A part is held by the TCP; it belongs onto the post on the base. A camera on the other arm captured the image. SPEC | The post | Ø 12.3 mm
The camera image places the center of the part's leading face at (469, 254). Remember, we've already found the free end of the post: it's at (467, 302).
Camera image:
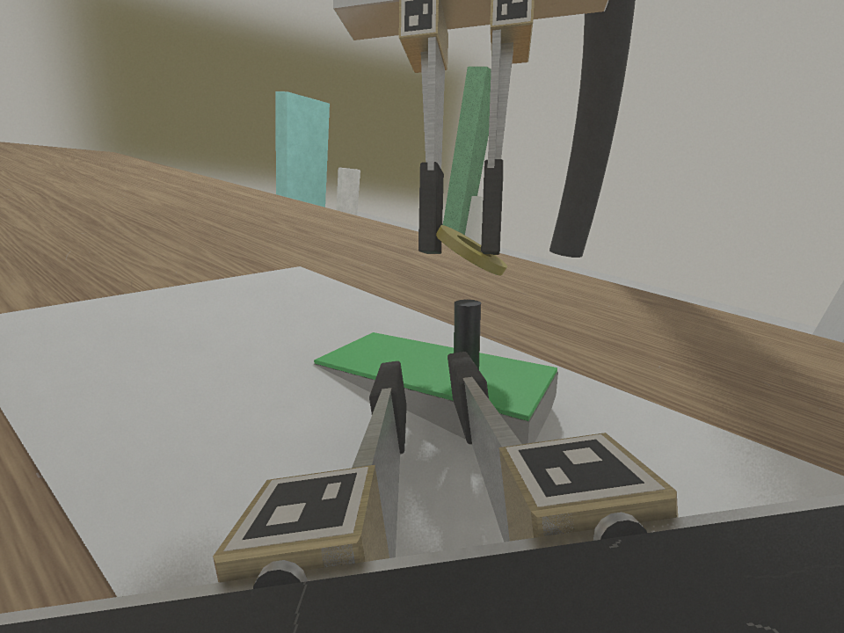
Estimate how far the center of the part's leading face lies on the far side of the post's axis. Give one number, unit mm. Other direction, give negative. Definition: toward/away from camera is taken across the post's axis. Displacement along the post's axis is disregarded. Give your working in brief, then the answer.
Leading end at (469, 254), post at (467, 302)
Gap along the axis ≈ 20.4 mm
Pushed straight on, it lands at (468, 296)
Its miss has a component of 6.3 px farther from the camera
Scale that way ≈ 0.52 px/mm
Offset = 6.3 / 0.52 = 12.1 mm
So: 12.1
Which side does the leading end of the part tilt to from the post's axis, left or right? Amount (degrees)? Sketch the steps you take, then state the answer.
Leading end at (469, 254)
10 mm back along its center line: (480, 235)
If it were straight, that would be at (469, 232)
The difference has a component of 11.3 px right
At about 2.18 px/mm, that's 11.3 / 2.18 = 5.2 mm
Its back end leans asin(5.2 / 10) = 31° that way, so its leading end points left
So: 31 deg left
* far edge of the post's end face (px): (467, 299)
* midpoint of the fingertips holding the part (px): (460, 253)
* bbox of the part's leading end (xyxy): [436, 233, 501, 275]
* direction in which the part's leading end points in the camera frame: [-0.50, 0.80, 0.34]
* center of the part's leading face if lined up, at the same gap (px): (468, 257)
